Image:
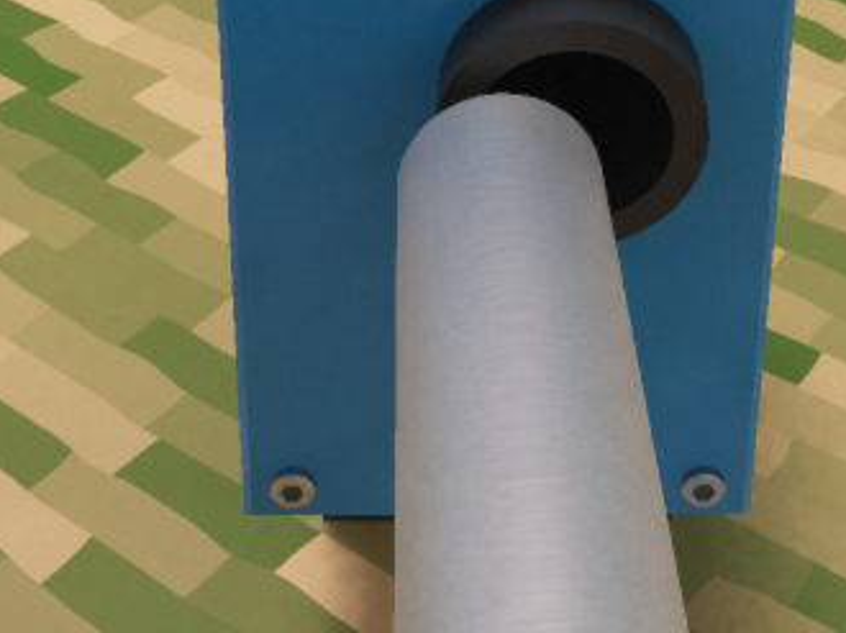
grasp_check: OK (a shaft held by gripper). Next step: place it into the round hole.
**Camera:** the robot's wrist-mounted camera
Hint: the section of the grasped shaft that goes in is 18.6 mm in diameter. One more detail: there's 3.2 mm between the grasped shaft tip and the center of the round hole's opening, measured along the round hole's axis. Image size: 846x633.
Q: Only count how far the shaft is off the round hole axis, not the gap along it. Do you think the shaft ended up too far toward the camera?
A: No
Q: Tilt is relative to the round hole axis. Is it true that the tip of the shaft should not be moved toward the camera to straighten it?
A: No
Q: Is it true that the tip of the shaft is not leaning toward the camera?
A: Yes
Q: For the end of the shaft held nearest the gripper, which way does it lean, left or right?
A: right
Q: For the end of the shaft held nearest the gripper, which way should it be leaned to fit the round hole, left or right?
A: left
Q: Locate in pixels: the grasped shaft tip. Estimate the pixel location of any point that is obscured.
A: (500, 185)
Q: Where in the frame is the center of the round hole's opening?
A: (572, 137)
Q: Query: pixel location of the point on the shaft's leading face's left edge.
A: (397, 190)
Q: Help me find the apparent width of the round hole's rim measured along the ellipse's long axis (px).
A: 206 px
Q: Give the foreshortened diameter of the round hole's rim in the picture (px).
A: 169 px
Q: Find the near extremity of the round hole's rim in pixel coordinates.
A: (572, 51)
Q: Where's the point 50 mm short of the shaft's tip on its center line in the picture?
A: (536, 590)
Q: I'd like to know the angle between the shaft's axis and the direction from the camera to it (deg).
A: 31.3 degrees
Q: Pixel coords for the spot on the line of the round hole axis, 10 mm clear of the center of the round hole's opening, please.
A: (574, 207)
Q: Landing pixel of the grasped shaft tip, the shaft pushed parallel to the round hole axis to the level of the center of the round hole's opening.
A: (500, 164)
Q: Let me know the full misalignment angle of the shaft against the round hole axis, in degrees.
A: 7.4 degrees
